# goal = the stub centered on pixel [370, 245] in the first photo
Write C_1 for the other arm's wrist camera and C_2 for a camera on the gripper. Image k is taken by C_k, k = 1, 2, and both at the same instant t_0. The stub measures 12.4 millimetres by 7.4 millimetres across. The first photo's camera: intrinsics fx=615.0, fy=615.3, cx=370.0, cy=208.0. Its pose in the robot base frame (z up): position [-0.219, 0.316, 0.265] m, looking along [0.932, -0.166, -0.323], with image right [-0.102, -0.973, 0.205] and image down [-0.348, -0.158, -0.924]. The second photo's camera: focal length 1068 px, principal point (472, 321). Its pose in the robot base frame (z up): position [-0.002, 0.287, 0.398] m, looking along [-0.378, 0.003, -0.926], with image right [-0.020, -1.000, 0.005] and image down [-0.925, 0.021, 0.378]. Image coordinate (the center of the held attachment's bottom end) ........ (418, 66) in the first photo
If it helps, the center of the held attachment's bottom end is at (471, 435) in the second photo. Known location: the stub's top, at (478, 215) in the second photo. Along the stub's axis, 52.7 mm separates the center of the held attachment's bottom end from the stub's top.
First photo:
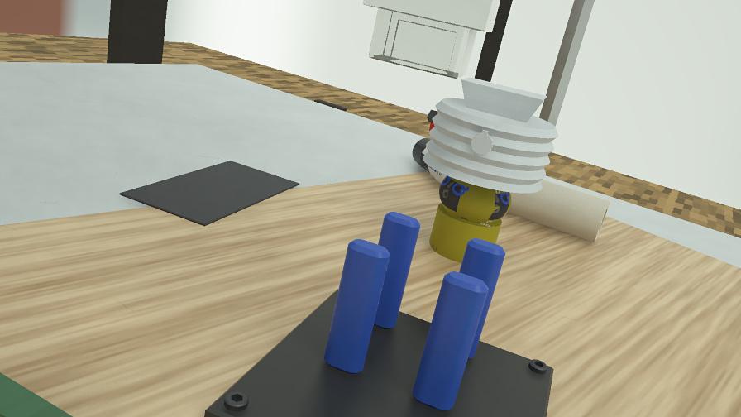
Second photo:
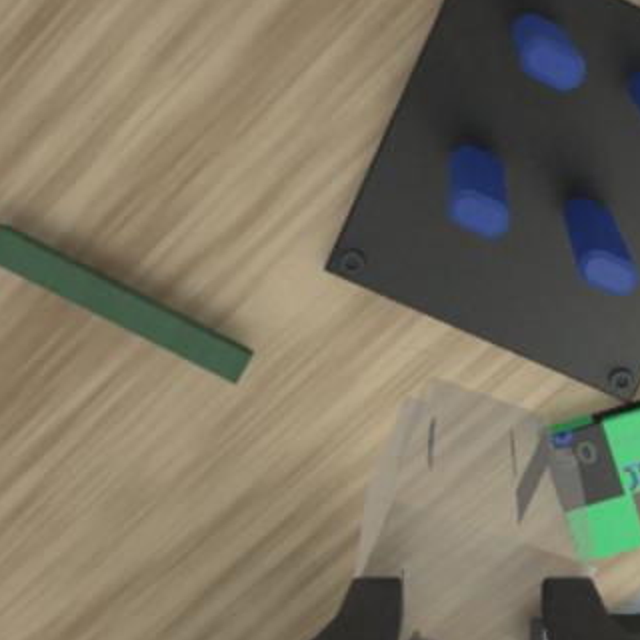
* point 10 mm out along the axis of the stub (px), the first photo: (377, 212)
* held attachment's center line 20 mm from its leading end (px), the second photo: (472, 505)
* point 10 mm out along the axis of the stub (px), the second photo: (479, 230)
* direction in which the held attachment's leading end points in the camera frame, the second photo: [0.00, -0.38, 0.93]
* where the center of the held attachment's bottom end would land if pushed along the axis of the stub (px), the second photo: (470, 310)
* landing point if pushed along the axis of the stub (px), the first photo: (370, 276)
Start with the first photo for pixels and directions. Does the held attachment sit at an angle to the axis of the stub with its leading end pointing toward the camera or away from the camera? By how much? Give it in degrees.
0°
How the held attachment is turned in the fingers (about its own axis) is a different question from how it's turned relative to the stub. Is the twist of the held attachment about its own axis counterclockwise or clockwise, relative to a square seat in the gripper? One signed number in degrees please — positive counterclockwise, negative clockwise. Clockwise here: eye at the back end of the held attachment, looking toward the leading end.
-22
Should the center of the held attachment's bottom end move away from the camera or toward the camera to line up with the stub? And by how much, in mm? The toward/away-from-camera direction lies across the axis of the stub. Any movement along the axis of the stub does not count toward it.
19.7 mm away
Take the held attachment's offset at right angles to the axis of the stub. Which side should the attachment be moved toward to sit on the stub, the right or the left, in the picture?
left
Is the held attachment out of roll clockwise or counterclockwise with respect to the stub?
counterclockwise
